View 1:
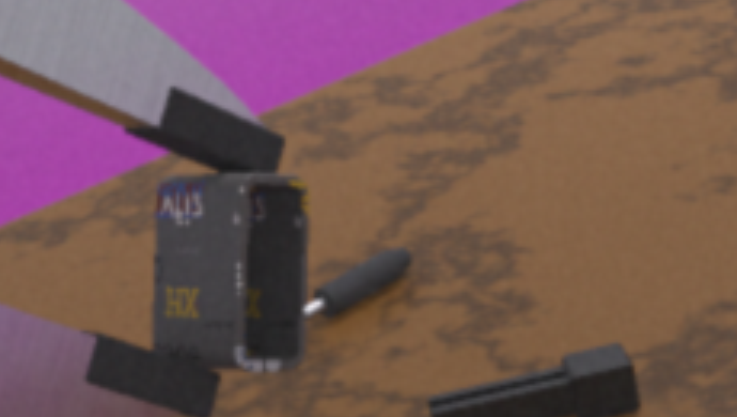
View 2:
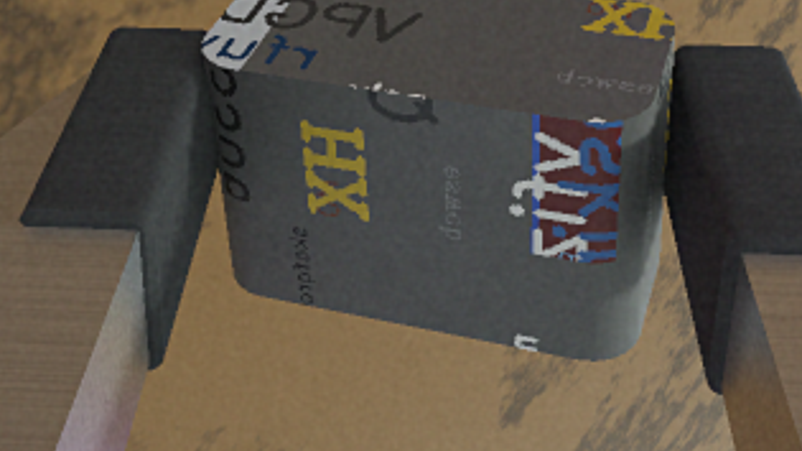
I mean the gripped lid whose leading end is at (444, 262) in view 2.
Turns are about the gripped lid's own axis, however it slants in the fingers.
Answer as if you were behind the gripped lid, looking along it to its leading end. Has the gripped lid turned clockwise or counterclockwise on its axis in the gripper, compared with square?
Clockwise

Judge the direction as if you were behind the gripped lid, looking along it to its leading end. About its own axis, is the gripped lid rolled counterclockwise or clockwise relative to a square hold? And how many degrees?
Clockwise, 16°

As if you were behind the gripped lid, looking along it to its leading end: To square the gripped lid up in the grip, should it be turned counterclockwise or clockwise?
Counterclockwise
